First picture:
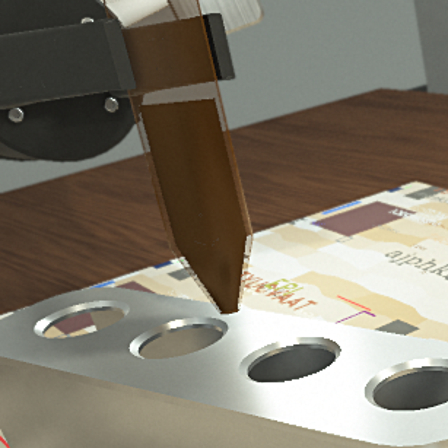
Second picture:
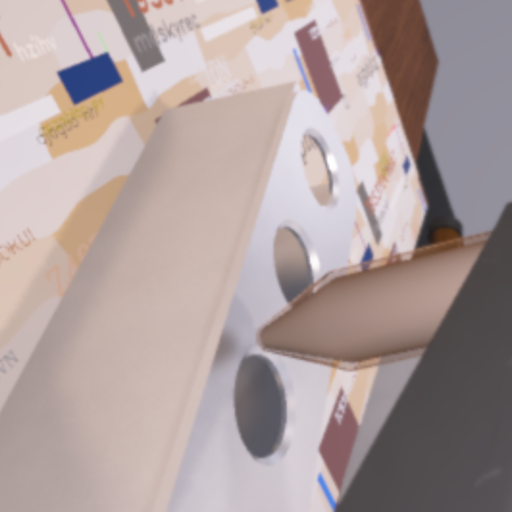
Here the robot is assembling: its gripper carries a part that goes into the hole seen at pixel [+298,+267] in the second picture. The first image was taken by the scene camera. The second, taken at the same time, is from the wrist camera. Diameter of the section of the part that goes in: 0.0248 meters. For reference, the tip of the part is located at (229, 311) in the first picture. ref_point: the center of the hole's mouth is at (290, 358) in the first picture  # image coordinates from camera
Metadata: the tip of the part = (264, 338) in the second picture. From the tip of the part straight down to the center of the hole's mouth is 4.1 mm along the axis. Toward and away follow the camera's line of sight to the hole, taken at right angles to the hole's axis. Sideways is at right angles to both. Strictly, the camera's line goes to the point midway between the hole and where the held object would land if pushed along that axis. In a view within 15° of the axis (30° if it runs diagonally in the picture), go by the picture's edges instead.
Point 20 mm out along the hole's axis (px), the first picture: (273, 296)
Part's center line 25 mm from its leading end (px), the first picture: (210, 234)
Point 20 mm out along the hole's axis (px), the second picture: (362, 254)
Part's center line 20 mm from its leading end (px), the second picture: (336, 321)
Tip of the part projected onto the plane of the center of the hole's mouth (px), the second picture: (248, 341)
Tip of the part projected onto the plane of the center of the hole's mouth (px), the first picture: (233, 323)

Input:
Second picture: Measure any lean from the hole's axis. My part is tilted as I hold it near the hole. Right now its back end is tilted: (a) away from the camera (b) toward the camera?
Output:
b

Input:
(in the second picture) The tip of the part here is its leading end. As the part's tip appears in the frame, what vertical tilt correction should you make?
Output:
Tip tilted up

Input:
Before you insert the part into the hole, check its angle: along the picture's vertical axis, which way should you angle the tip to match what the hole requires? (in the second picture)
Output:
Up

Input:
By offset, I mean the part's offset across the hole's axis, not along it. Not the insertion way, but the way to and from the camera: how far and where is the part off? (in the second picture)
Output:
35.6 mm too close to the camera

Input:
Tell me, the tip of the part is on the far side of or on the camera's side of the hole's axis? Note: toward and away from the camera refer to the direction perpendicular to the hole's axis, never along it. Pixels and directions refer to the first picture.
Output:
Far side
